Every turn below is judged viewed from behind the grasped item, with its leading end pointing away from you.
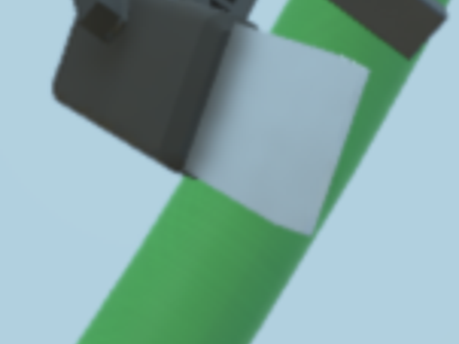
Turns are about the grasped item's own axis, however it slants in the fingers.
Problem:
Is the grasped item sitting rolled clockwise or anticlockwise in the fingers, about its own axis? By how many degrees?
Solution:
16° clockwise
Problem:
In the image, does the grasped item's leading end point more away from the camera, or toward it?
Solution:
Toward
